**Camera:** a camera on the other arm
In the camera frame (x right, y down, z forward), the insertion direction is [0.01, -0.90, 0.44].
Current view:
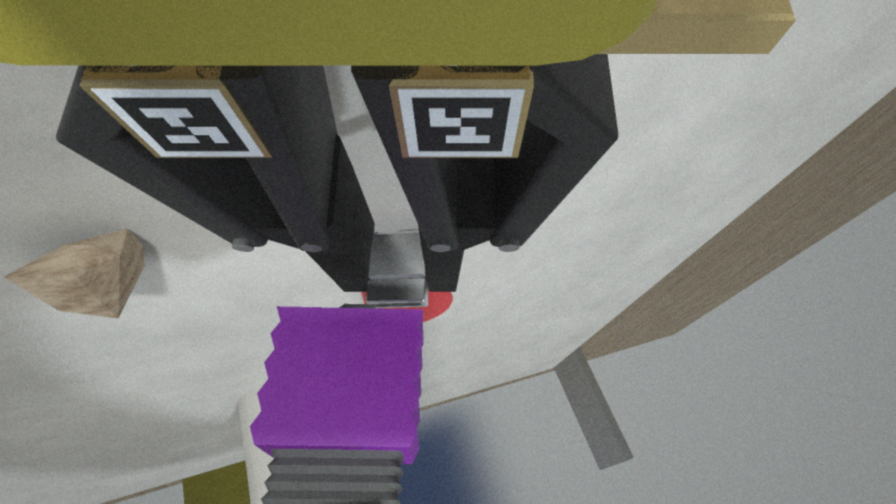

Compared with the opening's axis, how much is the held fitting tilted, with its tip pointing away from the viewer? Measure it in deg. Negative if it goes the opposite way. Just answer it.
+7
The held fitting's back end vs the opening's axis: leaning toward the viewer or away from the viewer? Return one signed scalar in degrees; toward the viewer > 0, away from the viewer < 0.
+7
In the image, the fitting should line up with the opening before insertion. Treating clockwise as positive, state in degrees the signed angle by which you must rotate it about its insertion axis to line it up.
-10°
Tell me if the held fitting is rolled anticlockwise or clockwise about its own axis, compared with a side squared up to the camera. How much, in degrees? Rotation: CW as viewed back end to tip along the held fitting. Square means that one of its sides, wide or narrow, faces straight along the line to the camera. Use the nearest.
anticlockwise, 10°
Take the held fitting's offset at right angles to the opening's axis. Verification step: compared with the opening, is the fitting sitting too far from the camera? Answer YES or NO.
NO
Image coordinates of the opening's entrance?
(396, 304)
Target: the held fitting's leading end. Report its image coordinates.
(358, 304)
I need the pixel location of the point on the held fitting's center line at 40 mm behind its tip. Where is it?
(337, 474)
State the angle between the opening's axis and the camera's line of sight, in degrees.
71°
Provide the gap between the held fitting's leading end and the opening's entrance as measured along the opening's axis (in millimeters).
6.9 mm
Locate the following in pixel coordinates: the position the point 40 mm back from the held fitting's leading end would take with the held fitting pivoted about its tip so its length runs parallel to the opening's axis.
(340, 476)
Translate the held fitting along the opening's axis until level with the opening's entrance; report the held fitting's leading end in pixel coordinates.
(360, 280)
